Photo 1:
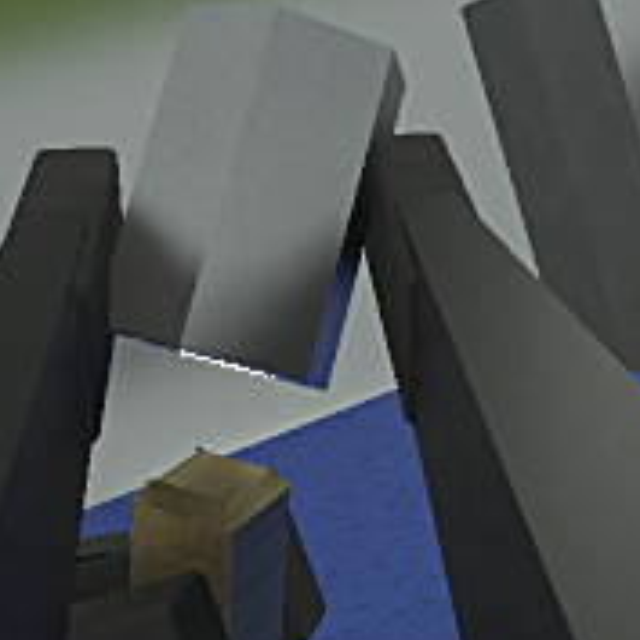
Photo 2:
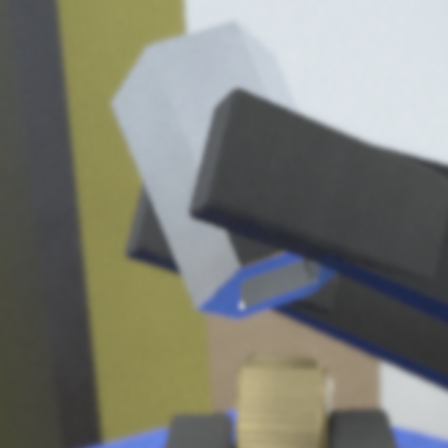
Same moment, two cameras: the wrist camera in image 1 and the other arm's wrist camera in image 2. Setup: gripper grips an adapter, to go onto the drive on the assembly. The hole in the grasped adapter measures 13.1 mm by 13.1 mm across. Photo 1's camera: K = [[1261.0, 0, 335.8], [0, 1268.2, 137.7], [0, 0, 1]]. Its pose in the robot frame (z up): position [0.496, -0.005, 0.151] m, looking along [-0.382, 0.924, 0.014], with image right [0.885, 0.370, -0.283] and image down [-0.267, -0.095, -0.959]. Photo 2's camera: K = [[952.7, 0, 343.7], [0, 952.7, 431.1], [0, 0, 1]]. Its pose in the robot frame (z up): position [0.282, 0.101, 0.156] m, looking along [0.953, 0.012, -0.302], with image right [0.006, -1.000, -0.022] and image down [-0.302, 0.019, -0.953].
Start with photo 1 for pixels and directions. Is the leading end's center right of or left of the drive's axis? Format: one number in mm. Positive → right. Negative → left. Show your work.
Leading end at (212,360), drive at (213,474)
Gap along the axis ≈ 11.9 mm
Pushed straight on, it lands at (208,465)
Its miss has a component of 5.4 px left
Scale that way ≈ 9.34 px/mm
Offset = 5.4 / 9.34 = 0.6 mm
Answer: -0.6

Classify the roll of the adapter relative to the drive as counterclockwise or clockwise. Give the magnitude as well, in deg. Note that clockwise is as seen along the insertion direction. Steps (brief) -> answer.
Across its leading end, its midline runs from (112,333) to (316,388)
Matched to the drive, that would run from (123,337) to (308,386)
So it's rolled about 14° counterclockwise
Answer: 14° counterclockwise

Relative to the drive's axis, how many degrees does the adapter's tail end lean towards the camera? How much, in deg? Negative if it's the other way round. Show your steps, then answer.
If it were straight, the adapter would be seen about 69° from end-on
It's seen about 91° from end-on
Its tail end leans 91 - 69 = 22° farther from the camera, so its leading end points closer to the camera
Answer: -22

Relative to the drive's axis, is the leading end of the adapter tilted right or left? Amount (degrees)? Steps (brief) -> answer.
Leading end at (212,360)
30 mm back along its center line: (286,94)
If it were straight, that would be at (224,80)
The difference has a component of 65.1 px right
At about 9.4 px/mm, that's 65.1 / 9.4 = 6.9 mm
Its tail end leans asin(6.9 / 30) = 13° that way, so its leading end points left
Answer: 13° left

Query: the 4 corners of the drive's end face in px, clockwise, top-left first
(143,480), (198,444), (280,468), (229,507)

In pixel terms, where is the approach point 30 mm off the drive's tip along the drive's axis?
(225,200)

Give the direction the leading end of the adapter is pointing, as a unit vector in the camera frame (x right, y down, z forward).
[-0.25, 0.95, -0.20]

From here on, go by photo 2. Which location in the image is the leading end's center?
(280,281)

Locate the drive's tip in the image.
(288,361)

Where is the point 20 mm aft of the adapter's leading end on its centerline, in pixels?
(231,166)

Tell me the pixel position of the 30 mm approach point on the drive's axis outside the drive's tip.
(298,169)

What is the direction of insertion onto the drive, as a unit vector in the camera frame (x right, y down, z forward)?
[-0.05, 0.99, -0.09]

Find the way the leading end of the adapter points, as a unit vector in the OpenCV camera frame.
[0.39, 0.91, -0.13]

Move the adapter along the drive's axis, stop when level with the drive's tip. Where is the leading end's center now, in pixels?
(276,359)
